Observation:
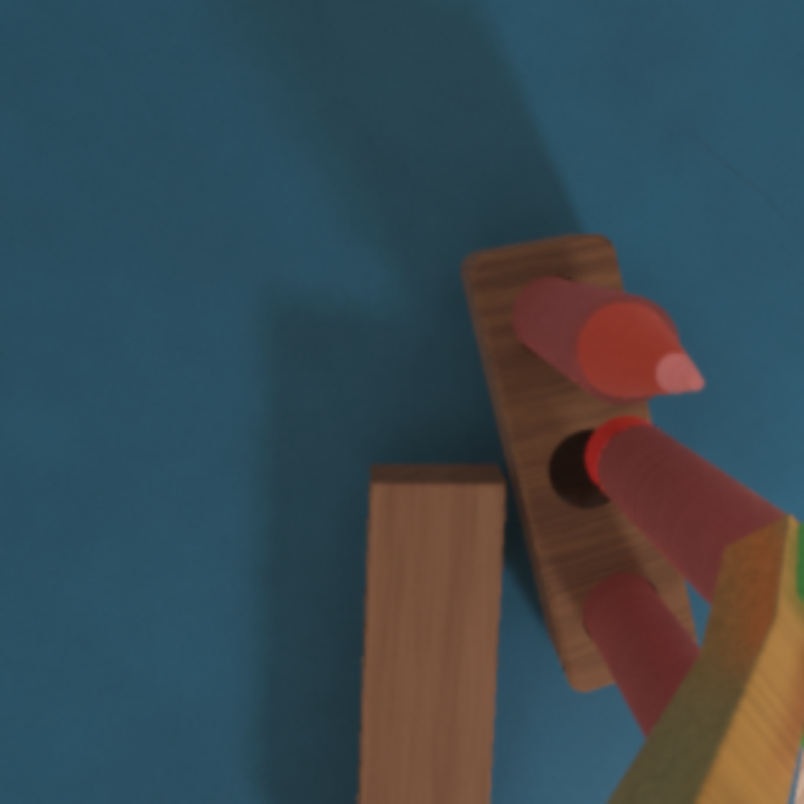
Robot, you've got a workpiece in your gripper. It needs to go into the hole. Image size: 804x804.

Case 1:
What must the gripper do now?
Shift the workpiece 0.0065 m to the left and 0.0051 m toward the bottom of the picture. Then guide it straight in.
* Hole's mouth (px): (589, 469)
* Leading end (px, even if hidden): (624, 454)
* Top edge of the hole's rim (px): (588, 429)
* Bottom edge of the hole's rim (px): (591, 508)
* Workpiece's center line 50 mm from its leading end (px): (686, 506)
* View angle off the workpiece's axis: 17.9°
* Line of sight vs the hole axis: 16.3°
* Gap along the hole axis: 0.0101 m
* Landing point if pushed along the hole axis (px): (615, 446)
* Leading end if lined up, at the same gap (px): (598, 478)
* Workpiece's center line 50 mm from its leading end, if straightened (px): (682, 505)
